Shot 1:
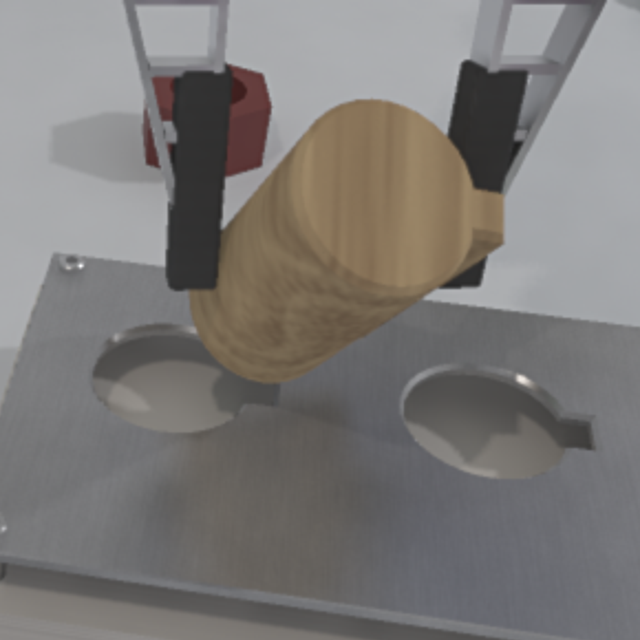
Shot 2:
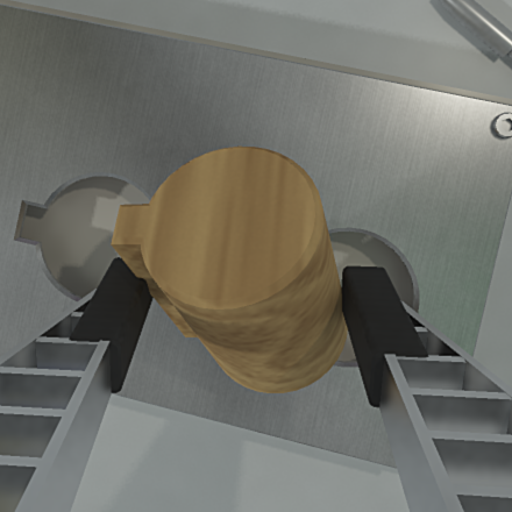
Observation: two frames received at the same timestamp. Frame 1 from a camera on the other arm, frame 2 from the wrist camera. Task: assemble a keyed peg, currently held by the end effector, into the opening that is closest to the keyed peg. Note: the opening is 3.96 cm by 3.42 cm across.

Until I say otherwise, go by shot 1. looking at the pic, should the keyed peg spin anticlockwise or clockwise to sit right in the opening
clockwise
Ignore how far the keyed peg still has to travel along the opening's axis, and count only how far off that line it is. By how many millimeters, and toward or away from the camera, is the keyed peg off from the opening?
8.6 mm away from the camera.
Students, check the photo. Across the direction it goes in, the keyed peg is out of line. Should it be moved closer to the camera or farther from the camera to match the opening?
Closer
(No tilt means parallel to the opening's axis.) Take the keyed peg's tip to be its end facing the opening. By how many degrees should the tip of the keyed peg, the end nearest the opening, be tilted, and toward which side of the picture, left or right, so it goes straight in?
18° to the right
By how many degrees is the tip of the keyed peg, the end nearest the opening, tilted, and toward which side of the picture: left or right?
18° to the left
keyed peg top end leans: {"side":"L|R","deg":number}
{"side":"R","deg":18}
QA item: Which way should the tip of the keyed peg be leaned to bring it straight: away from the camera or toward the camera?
The tip should be leaned 30° toward the camera.
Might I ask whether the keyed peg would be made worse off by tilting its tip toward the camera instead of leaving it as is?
No
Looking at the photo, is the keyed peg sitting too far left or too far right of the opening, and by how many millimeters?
Too far right, 16.8 mm
